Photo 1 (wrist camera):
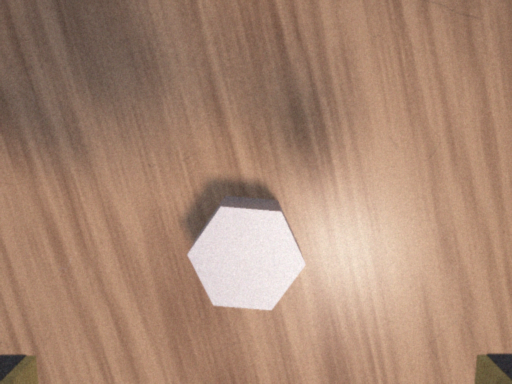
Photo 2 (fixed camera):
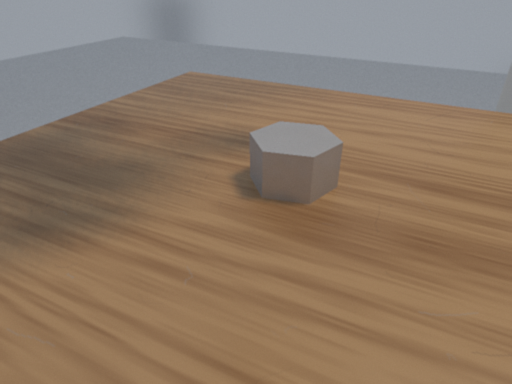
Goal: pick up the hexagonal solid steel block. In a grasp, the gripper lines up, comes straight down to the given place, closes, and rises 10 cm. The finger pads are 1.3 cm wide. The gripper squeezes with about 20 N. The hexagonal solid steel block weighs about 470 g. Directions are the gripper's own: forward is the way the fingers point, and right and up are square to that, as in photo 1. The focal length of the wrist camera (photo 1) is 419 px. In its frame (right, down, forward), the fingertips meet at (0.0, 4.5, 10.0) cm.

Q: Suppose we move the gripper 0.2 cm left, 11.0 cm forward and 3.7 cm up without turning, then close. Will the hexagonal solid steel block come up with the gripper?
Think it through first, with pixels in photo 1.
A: Open fingertips: (145, 174) and (359, 173)
Their height above the table: 1.7 cm
Way in: clear.
Between the pads: nothing. They close 0.7 cm to the side of it.
Answer: No.

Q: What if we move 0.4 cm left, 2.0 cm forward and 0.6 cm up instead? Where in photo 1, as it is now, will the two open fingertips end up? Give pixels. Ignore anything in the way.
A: (58, 319) and (424, 319)

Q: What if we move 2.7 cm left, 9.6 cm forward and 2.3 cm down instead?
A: (89, 302) and (309, 302)

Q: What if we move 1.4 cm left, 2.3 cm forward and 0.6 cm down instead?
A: (32, 350) and (383, 350)

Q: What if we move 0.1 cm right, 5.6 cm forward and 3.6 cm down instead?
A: (123, 379) and (394, 379)
